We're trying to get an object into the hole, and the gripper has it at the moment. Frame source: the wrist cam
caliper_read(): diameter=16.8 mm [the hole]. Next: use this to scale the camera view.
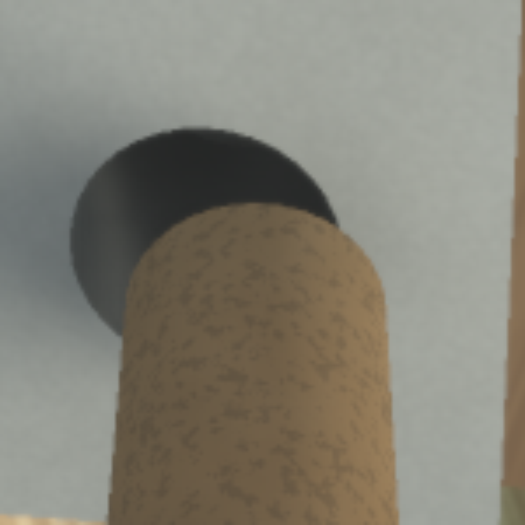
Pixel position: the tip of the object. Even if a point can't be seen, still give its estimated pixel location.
(255, 301)
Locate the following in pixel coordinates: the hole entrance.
(205, 250)
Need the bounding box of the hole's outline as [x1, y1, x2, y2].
[70, 128, 342, 368]
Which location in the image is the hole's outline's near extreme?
(225, 130)
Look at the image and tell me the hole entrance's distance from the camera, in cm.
16.6 cm
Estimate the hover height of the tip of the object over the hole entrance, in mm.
3.6 mm
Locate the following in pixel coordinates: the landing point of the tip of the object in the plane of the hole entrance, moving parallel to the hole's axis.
(261, 266)
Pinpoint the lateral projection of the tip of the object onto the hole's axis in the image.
(199, 284)
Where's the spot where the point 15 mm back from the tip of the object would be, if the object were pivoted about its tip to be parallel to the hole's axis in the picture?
(231, 463)
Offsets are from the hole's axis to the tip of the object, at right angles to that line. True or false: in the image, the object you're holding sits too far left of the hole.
False
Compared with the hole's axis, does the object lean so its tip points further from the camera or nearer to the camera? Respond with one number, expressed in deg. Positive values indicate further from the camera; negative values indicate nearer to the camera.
-3.3
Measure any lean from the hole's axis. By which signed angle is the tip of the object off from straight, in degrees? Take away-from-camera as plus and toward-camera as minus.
-3.3°
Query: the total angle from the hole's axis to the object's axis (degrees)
6.1°
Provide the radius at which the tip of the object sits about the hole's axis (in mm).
3.5 mm
